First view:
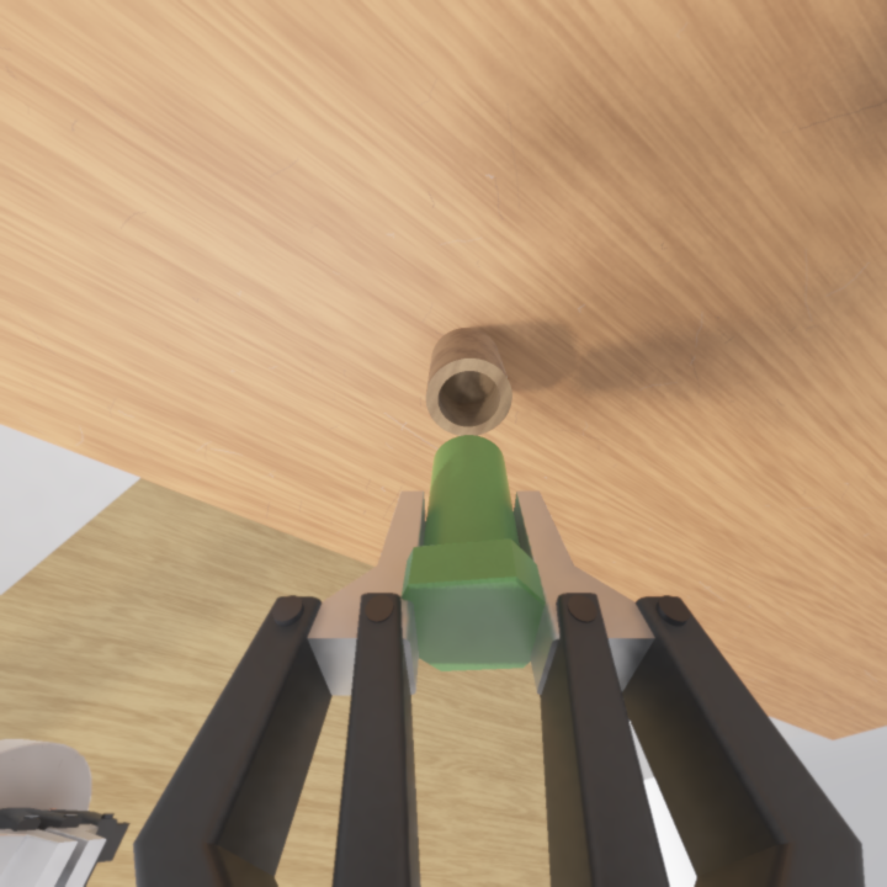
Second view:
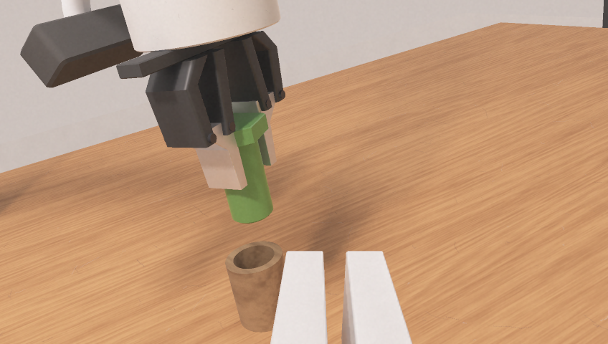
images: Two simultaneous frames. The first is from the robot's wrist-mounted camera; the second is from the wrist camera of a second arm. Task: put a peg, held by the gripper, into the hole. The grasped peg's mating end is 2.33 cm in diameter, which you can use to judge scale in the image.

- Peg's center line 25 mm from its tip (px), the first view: [470, 519]
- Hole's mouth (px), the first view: [468, 400]
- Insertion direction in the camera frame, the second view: [0.17, 0.90, 0.39]
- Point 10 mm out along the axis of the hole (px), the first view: [470, 412]
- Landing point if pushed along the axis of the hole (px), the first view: [465, 417]
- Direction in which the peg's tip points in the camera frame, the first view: [0.03, -0.55, 0.83]
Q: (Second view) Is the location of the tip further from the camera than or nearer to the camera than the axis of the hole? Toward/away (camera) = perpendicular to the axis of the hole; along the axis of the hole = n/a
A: Nearer
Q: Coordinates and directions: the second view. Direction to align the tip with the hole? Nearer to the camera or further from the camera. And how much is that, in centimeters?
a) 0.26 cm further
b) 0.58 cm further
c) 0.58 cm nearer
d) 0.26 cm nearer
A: b
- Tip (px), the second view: [253, 213]
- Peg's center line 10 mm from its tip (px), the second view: [249, 197]
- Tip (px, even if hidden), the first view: [468, 462]
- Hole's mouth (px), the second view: [253, 256]
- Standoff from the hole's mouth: 3.02 cm
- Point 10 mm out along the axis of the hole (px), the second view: [250, 242]
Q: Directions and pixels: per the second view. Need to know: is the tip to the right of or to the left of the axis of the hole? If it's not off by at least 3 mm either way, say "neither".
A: Right
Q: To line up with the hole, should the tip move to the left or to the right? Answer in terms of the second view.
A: Left
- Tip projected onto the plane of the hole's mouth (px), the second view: [263, 259]
